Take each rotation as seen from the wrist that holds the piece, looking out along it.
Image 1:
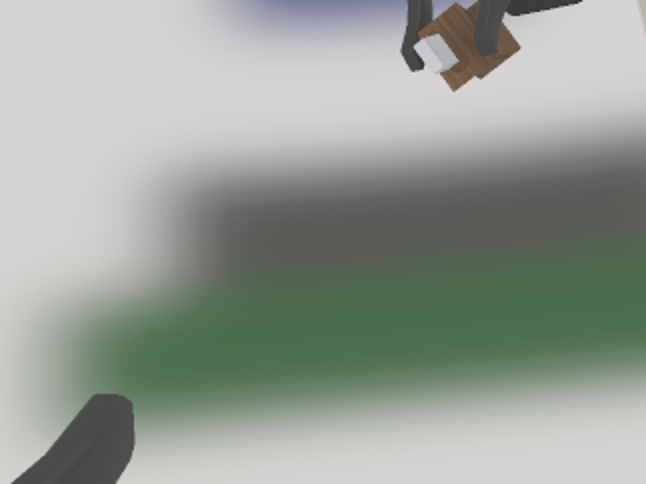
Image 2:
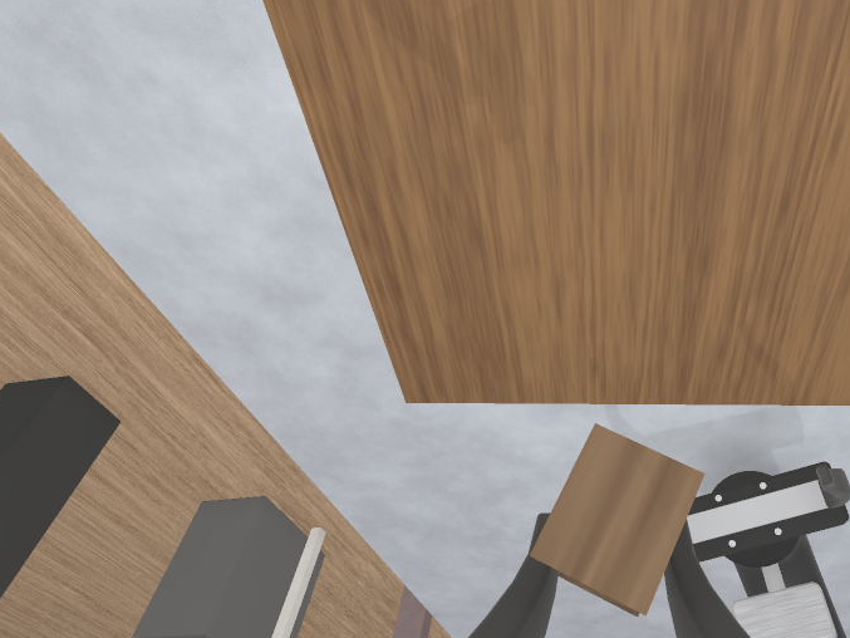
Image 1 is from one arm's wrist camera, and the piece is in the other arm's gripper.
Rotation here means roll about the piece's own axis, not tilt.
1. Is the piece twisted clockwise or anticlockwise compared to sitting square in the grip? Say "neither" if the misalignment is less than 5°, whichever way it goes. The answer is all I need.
clockwise
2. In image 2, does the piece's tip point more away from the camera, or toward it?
away
